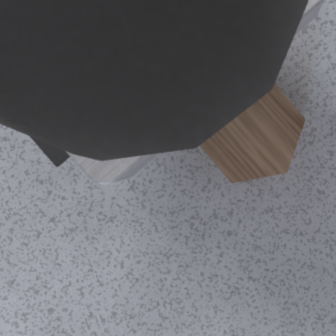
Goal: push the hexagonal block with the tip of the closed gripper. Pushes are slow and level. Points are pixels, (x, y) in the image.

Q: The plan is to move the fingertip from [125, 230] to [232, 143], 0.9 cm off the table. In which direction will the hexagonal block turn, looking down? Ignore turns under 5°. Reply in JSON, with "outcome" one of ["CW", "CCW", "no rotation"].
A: {"outcome": "no rotation"}
